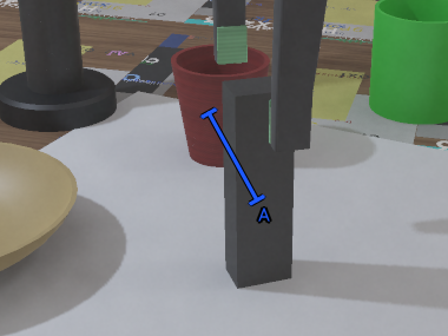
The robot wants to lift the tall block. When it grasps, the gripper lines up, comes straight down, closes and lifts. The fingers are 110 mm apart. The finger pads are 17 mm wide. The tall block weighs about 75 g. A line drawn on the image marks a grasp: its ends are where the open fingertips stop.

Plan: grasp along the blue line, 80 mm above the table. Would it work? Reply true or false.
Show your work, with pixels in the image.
Open fingertips: (208, 113) and (256, 200)
Way in: clear.
The fingers overlap it by 35 mm from their tips.
Width at the pads: 22 mm
Once gripped, the pads press on it head-on.
Weight: about 75 g
Center of mass: (258, 184), 14 mm horizontally from the middle of where it's gripped
The pads can hold that.
Answer: true
